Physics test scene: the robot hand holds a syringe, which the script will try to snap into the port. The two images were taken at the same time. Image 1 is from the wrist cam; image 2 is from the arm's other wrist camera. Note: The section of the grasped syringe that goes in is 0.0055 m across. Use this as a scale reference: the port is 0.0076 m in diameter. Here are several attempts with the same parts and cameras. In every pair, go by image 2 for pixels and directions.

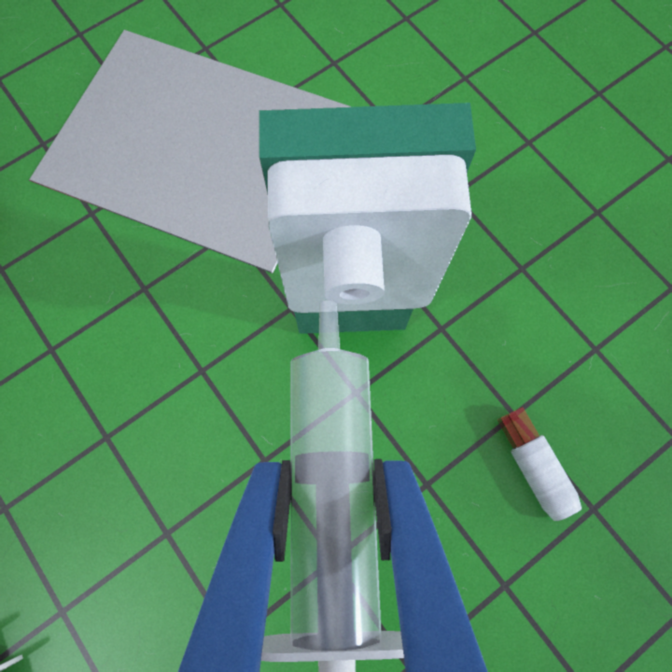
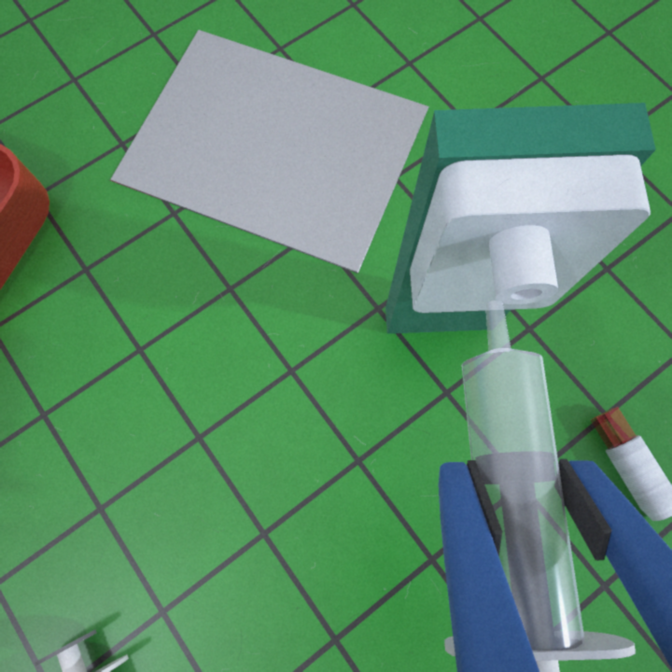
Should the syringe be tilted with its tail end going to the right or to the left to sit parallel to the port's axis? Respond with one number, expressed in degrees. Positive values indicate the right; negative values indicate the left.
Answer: 0

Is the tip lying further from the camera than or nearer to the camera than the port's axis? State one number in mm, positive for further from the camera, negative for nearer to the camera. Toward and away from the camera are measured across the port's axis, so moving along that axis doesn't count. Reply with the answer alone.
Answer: 3.1

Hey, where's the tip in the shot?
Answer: (494,303)

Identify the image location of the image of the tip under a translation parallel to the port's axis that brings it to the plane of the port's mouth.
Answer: (493,302)

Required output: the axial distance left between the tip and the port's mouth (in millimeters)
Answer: 0.2

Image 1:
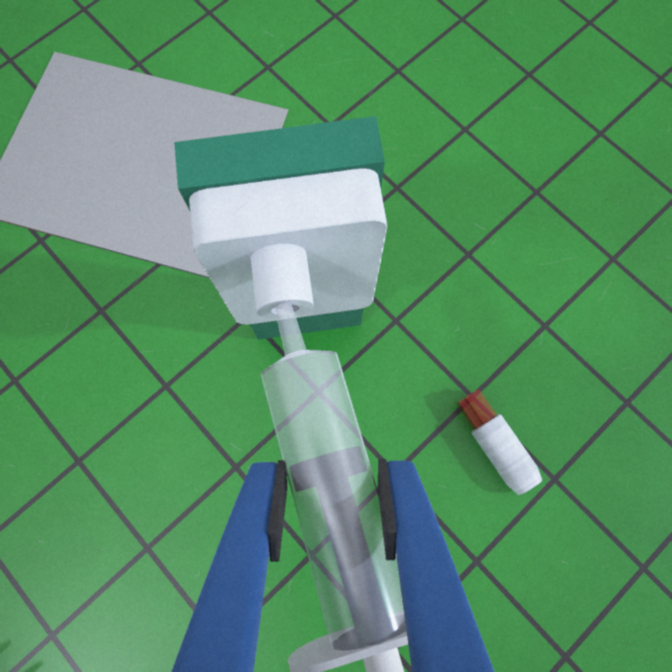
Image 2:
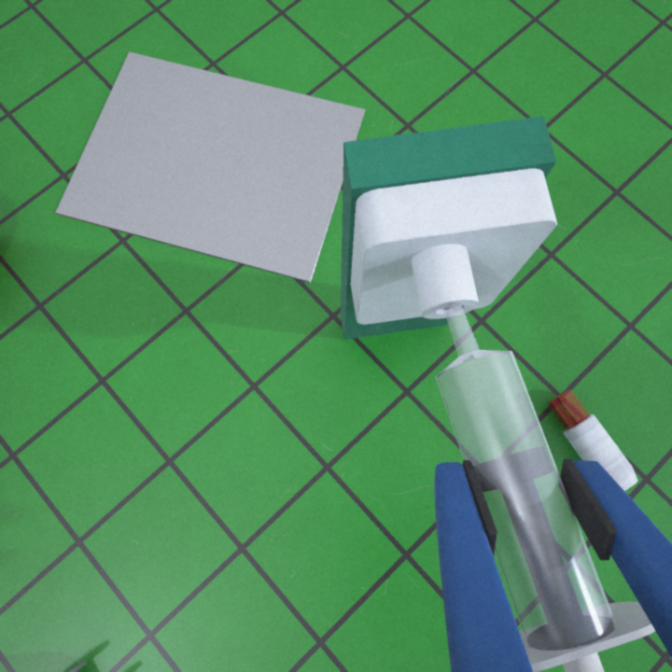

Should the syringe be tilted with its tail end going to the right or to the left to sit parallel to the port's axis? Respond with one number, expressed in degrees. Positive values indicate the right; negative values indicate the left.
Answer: -8

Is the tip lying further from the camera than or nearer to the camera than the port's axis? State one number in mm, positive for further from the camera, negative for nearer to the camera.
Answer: -4.1

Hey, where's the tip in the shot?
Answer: (452,306)

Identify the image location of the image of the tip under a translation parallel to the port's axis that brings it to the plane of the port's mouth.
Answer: (451,304)

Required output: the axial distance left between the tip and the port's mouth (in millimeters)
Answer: 0.5
